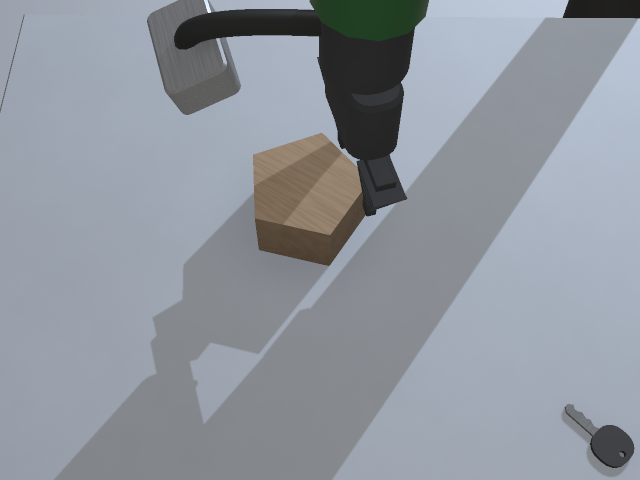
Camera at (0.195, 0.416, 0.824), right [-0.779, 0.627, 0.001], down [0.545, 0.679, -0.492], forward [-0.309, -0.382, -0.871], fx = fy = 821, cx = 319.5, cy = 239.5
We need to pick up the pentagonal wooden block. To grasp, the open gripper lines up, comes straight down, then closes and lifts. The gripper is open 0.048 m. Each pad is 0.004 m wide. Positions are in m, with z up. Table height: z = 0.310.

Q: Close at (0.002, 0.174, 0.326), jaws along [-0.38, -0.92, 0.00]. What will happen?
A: A finger hits the pentagonal wooden block on the way in.
